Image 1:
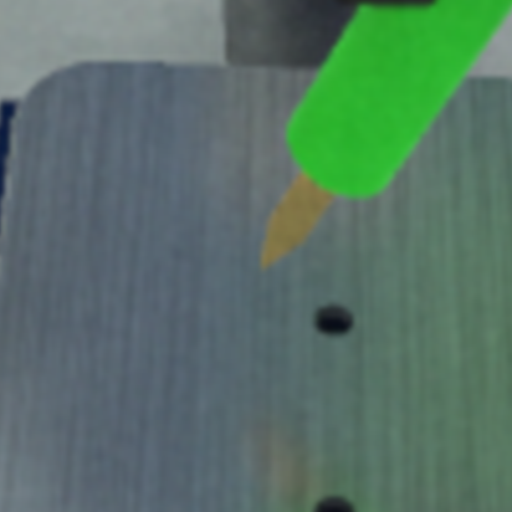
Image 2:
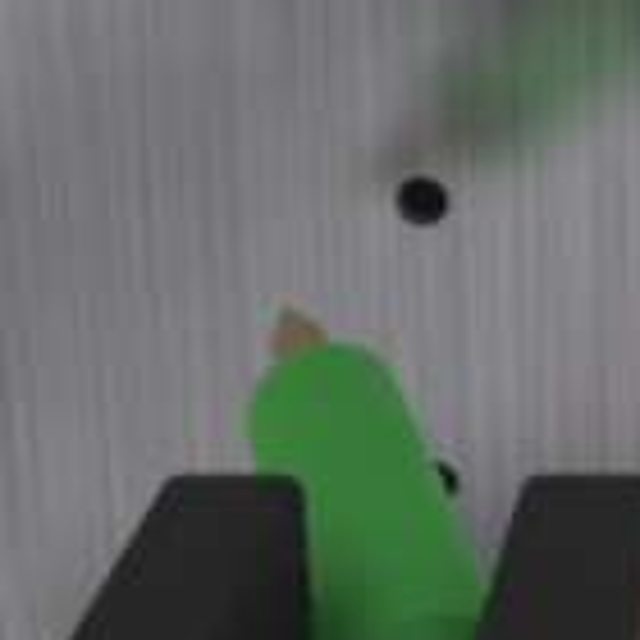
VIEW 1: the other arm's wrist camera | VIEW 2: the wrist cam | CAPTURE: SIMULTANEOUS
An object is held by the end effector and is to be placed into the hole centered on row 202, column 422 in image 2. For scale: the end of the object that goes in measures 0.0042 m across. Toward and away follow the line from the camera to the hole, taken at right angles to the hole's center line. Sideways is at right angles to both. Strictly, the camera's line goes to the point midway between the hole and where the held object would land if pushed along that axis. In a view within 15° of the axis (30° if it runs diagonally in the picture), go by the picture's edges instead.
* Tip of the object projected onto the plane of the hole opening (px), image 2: [324, 243]
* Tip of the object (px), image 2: [286, 310]
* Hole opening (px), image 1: [334, 320]
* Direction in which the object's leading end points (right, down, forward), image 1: [-0.42, 0.47, 0.77]
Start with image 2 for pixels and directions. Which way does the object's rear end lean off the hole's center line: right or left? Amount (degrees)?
Right, 19°
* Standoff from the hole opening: 13.1 mm
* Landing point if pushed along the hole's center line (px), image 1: [258, 344]
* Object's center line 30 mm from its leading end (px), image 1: [393, 70]
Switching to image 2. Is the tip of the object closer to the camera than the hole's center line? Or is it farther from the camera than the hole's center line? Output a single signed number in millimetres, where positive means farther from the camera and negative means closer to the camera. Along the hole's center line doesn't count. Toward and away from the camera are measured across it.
7.3
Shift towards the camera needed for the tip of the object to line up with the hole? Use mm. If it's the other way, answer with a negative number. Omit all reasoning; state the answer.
7.3
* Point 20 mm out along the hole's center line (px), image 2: [372, 303]
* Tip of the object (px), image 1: [262, 265]
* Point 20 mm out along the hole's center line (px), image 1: [346, 196]
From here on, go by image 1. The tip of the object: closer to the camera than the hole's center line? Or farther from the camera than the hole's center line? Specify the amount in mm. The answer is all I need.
Closer, 4.3 mm
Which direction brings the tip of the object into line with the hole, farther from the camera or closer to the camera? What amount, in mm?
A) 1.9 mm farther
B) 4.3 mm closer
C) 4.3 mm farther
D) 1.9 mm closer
C
